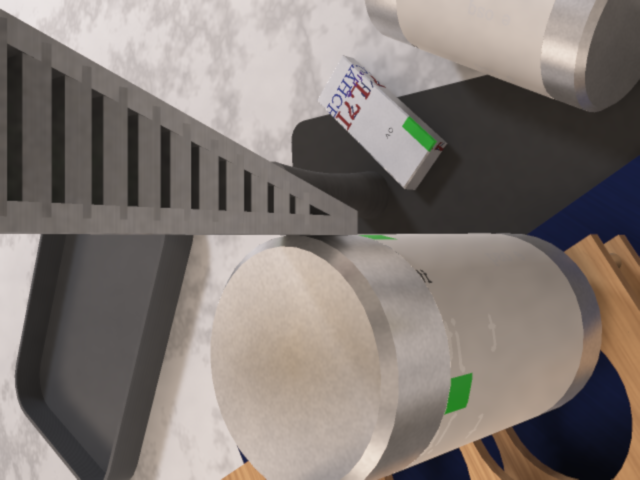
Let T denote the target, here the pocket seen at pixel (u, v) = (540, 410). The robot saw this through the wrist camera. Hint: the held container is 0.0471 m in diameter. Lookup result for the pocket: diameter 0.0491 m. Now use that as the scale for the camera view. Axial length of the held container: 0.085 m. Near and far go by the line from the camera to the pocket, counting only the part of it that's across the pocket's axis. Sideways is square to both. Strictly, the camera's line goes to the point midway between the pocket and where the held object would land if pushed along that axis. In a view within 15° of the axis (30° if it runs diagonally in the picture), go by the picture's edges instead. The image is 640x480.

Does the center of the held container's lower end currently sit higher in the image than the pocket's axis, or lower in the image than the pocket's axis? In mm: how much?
Higher, 23.5 mm
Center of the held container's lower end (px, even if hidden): (516, 322)
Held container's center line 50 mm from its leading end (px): (402, 344)
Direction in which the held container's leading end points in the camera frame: [0.68, -0.01, 0.73]
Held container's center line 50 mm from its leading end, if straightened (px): (402, 342)
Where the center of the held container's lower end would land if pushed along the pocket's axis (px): (534, 319)
